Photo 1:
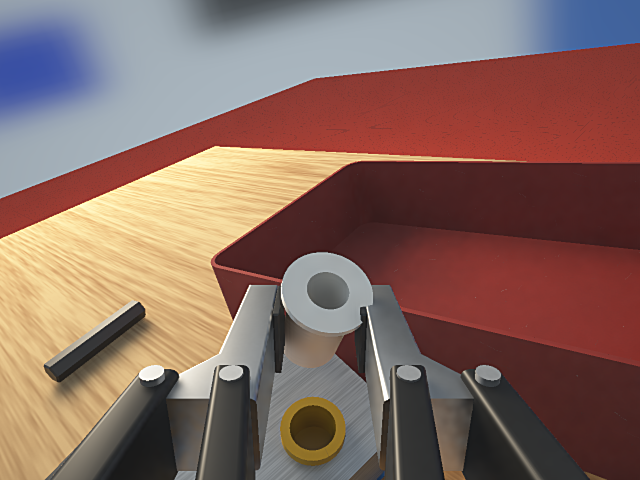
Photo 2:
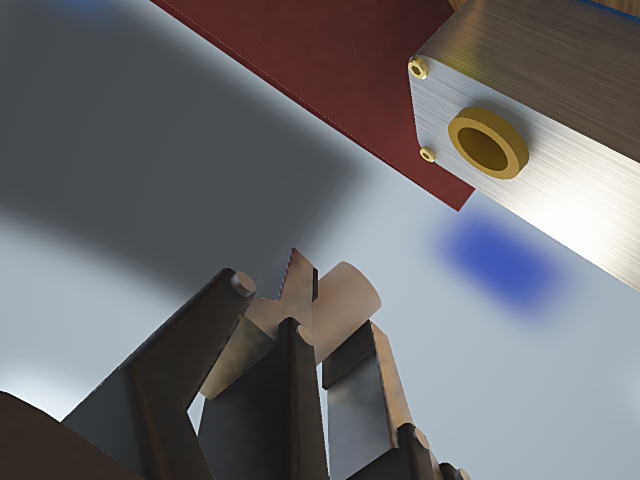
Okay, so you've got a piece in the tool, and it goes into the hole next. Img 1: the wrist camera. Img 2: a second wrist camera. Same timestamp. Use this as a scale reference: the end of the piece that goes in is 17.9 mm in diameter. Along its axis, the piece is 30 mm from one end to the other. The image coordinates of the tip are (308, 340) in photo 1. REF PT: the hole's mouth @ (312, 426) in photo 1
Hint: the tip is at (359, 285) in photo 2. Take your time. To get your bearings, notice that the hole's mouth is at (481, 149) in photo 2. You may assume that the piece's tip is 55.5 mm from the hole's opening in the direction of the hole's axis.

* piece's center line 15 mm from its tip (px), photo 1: (317, 317)
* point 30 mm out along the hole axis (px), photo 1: (311, 386)
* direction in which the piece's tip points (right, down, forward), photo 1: [-0.19, 0.61, 0.77]
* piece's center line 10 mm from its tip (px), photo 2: (334, 307)
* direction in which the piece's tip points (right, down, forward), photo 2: [0.74, -0.60, 0.31]
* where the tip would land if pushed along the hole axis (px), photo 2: (481, 151)
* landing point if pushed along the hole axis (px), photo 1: (311, 425)

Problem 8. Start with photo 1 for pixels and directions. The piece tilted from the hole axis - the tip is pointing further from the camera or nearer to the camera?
further

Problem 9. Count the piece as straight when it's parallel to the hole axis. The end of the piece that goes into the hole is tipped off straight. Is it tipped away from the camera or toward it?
away

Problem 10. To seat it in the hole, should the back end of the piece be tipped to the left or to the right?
left

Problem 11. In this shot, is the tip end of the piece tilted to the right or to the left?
It's tilted to the left.

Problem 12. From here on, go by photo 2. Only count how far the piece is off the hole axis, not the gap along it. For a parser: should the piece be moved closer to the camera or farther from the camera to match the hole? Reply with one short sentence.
It should be moved closer to the camera.
